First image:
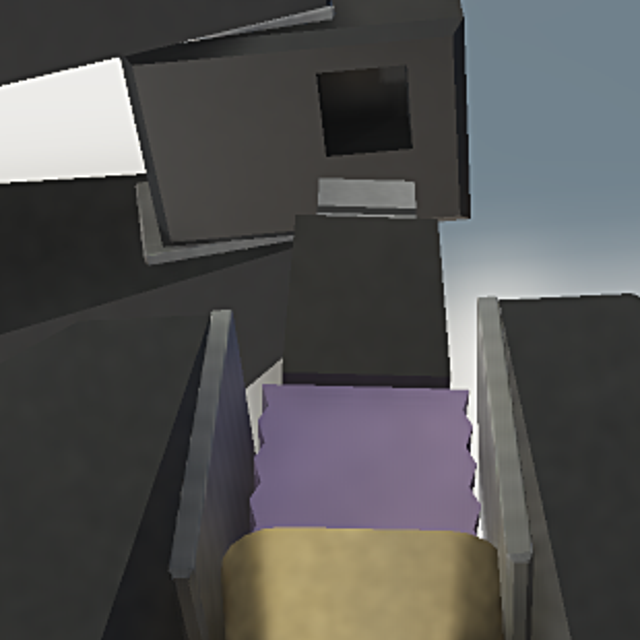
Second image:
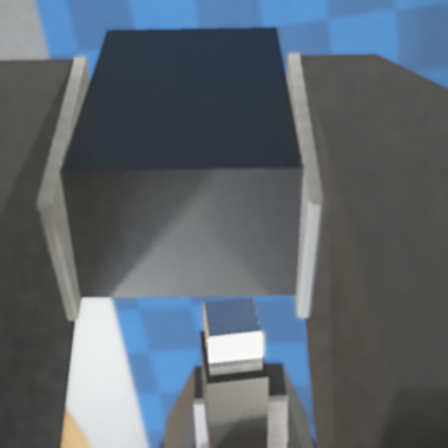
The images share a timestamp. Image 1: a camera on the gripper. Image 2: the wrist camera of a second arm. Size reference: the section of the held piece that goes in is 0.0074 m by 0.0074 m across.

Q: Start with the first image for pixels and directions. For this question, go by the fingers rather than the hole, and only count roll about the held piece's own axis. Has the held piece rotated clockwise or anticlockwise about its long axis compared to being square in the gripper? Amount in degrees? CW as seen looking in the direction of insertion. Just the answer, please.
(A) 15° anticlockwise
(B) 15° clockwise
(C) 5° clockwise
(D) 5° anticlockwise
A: C
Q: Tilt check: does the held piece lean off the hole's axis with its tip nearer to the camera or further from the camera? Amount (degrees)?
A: 1° further
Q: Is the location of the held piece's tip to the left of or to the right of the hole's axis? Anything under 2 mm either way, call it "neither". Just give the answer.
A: neither
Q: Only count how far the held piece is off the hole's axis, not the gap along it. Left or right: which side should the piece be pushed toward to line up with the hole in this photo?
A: right
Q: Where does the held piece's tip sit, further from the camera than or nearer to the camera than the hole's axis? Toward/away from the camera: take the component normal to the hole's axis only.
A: Nearer
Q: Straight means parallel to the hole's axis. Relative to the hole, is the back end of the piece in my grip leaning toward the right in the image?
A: No
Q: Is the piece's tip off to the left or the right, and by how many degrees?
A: The right, 2°
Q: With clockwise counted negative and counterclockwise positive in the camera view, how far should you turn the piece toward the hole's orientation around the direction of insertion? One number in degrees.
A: +7°
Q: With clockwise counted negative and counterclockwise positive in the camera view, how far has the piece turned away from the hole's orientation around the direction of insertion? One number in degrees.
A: -7°
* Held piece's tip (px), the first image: (365, 219)
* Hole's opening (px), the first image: (365, 112)
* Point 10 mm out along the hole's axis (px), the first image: (369, 162)
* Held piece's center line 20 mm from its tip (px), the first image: (364, 366)
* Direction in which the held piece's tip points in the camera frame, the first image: [-0.02, -0.66, 0.75]
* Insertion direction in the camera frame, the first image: [-0.05, -0.67, 0.74]
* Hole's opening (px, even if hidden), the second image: (216, 179)
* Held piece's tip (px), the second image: (231, 316)
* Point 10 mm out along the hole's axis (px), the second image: (217, 241)
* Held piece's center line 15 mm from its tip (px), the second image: (233, 390)
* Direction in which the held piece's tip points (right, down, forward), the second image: [-0.03, -0.86, -0.51]
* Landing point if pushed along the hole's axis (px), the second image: (230, 182)
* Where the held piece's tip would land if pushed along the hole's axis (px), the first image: (356, 94)
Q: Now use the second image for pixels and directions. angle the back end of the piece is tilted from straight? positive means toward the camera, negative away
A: +2°
